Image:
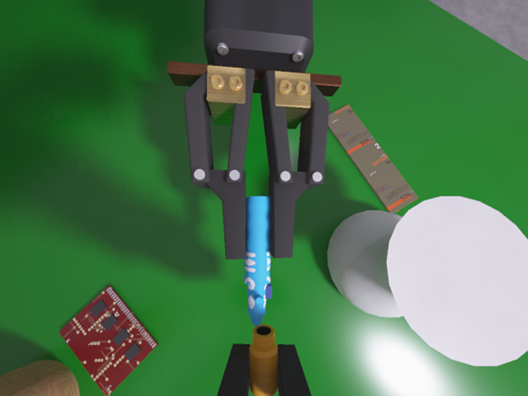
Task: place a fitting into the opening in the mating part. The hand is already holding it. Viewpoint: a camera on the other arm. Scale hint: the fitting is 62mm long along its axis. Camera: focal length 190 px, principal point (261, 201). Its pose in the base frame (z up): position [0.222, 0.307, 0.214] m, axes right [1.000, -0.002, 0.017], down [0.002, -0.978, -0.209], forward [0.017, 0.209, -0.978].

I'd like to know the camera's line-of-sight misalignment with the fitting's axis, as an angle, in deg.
60.4 degrees
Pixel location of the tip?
(256, 323)
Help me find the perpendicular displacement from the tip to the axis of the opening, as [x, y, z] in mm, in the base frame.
[3.4, -0.4, 2.8]
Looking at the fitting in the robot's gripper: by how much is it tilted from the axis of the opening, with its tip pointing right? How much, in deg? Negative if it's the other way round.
-0.6
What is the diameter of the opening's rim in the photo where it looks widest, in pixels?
14 px
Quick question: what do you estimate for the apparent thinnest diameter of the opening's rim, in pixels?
9 px
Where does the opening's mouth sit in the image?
(263, 330)
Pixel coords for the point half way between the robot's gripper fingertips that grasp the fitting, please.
(258, 254)
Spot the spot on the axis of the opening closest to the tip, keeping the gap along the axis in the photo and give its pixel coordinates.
(263, 327)
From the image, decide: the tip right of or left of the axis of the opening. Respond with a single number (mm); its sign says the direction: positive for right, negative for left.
-3
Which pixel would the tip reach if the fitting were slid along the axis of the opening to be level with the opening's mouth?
(256, 327)
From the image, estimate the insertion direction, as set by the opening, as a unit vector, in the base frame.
[0.00, -0.99, -0.14]
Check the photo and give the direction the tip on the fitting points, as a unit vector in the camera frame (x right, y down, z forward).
[-0.01, 1.00, -0.05]
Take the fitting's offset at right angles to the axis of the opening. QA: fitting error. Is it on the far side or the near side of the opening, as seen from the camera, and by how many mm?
Far side, 3 mm
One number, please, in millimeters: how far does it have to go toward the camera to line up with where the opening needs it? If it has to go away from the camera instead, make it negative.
+3 mm
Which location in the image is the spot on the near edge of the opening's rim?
(263, 335)
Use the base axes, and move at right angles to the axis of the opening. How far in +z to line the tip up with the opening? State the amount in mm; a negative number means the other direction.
3
